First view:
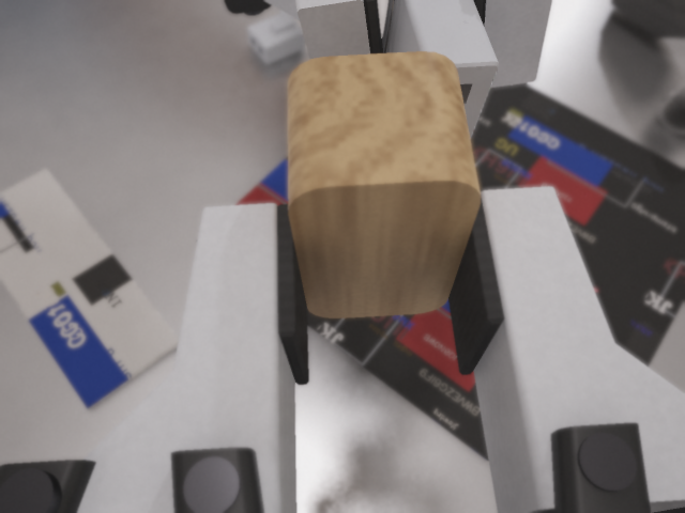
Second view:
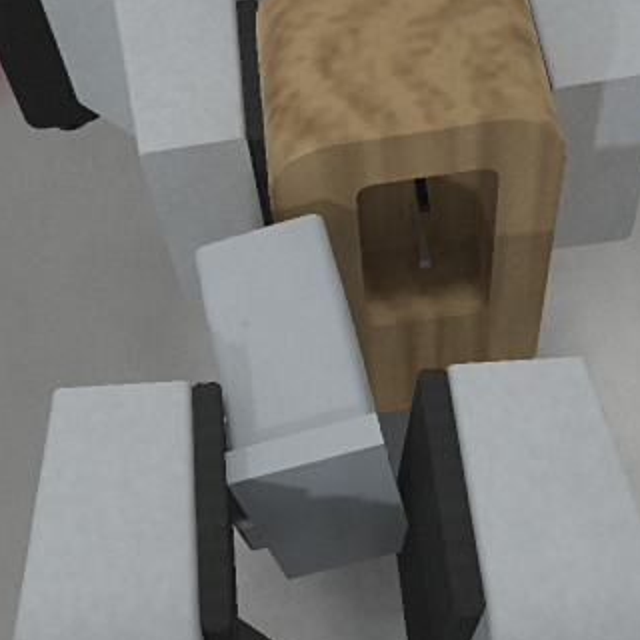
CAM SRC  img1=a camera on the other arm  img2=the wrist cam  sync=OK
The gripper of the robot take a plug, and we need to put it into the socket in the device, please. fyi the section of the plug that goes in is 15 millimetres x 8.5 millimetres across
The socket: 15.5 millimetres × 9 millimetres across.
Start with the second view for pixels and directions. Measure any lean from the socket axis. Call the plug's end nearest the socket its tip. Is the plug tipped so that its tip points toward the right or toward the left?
Its tip points toward the left.
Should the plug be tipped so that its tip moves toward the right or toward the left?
Its tip should move toward the right.
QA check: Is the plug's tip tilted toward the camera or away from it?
The tip is tilted 2° toward the camera.
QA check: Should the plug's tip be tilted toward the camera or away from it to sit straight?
The tip should be tilted 2° away from the camera.
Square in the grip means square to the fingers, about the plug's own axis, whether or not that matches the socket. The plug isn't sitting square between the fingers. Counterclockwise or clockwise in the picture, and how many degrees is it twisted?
Counterclockwise, 12°
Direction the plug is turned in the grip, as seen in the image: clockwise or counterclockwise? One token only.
counterclockwise
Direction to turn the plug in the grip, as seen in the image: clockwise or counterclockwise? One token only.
clockwise
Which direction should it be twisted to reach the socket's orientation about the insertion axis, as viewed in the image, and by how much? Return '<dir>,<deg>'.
clockwise,6
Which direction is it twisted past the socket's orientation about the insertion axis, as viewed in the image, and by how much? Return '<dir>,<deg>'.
counterclockwise,6
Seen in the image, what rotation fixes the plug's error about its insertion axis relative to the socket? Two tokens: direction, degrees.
clockwise 6
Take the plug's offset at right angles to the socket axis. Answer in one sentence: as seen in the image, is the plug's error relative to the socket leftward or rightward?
Its error is leftward.
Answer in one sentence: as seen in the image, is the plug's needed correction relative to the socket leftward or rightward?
Its needed correction is rightward.
